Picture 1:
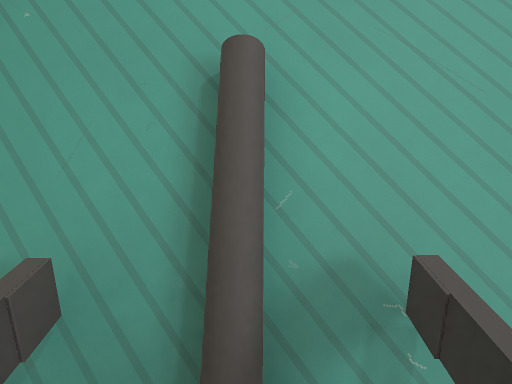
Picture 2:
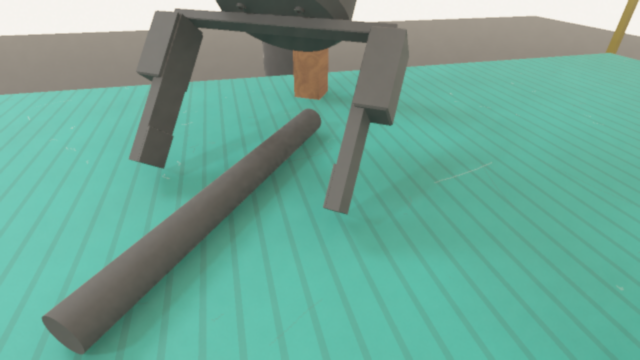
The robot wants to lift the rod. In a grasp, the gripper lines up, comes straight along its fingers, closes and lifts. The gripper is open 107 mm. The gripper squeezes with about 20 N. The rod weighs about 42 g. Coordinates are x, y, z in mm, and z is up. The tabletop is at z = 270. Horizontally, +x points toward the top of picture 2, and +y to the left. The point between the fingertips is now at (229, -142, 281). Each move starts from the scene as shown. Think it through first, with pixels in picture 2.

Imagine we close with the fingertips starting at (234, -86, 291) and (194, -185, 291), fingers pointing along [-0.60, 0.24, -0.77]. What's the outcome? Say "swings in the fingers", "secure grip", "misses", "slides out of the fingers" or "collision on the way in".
Open fingertips: (121, 162) and (312, 210)
Their height above the table: 21 mm
Way in: clear.
The fingers overlap it by 3 mm from their tips.
They meet a corner or a slope.
That's too steep for friction to hold.
Answer: slides out of the fingers

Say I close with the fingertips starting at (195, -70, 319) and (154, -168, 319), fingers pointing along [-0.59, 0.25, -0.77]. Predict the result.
Open fingertips: (10, 149) and (251, 218)
Their height above the table: 49 mm
Way in: clear.
Between the pads: nothing. They close 33 mm short of it.
Answer: The fingers miss it, and close on air.

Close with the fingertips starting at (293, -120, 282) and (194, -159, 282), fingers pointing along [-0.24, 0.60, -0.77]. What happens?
Open fingertips: (218, 131) and (254, 228)
Their height above the table: 12 mm
Way in: clear.
The fingers overlap it by 16 mm from their tips.
They meet a corner or a slope.
That's too steep for friction to hold.
Answer: It slips out of the fingers as they lift.

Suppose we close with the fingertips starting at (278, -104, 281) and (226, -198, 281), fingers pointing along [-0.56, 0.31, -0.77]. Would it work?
Open fingertips: (187, 142) and (338, 189)
Their height above the table: 11 mm
Way in: clear.
The fingers overlap it by 17 mm from their tips.
Width at the pads: 18 mm
Once gripped, the pads press on it about 5° from head-on.
Weight: about 42 g
Center of mass: (235, 185)
The pads can hold that.
Answer: Yes

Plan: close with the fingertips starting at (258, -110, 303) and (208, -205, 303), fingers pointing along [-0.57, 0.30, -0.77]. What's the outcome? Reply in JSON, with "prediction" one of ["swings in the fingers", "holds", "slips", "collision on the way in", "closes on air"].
Open fingertips: (180, 123) and (359, 170)
Their height above the table: 33 mm
Way in: clear.
Between the pads: nothing. They close 11 mm short of it.
Answer: {"prediction": "closes on air"}
